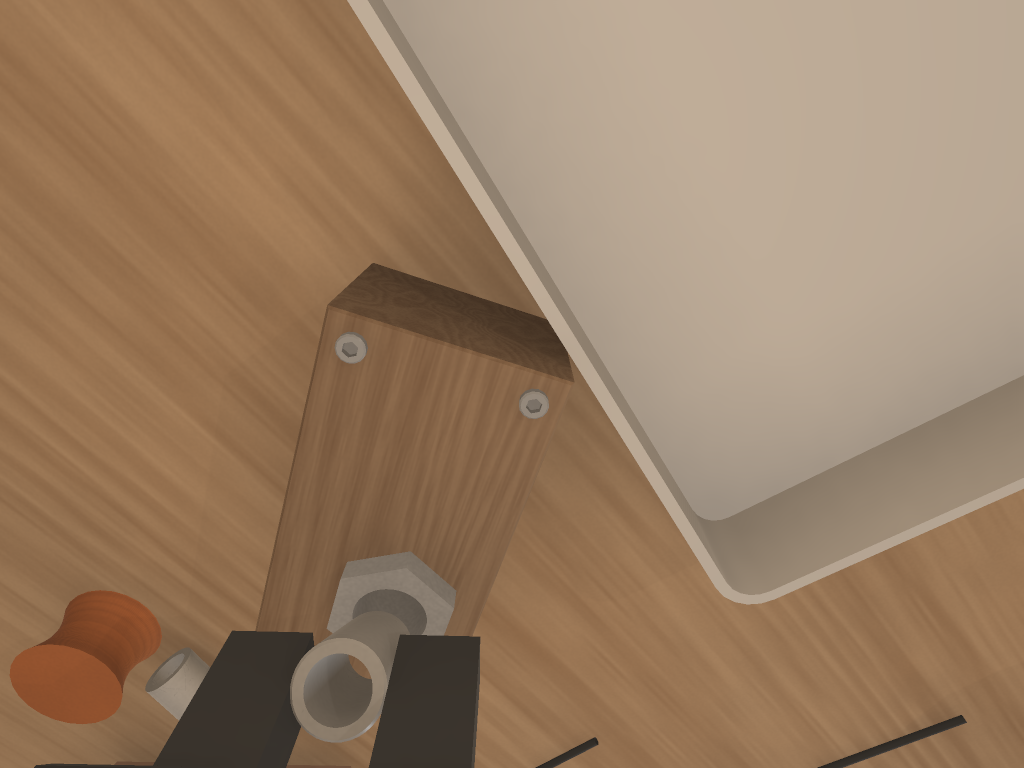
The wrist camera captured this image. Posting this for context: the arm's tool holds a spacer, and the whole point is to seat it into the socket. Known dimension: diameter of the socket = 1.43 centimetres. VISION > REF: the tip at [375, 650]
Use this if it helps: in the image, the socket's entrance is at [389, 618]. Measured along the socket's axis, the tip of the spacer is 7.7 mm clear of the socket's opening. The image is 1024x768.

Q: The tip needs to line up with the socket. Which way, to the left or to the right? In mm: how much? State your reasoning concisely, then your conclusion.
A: Tip at [375, 650], socket at [389, 618]
Gap along the axis ≈ 7.7 mm
Pushed straight in, it lands at [383, 619]
Its miss has a component of 6.0 px to the left
Scale that way ≈ 5.22 px/mm
Offset = 6.0 / 5.22 = 1.1 mm
So: right, 1.1 mm
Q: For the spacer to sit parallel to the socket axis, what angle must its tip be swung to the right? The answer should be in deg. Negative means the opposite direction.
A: -8
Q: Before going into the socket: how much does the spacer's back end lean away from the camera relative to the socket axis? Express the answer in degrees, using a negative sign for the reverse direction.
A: -34
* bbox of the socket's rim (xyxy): [352, 589, 426, 646]
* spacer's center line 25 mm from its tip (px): [339, 689]
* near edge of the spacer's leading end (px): [388, 612]
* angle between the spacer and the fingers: 33°
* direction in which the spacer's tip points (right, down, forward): [-0.02, 0.20, 0.98]
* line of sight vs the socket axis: 45°
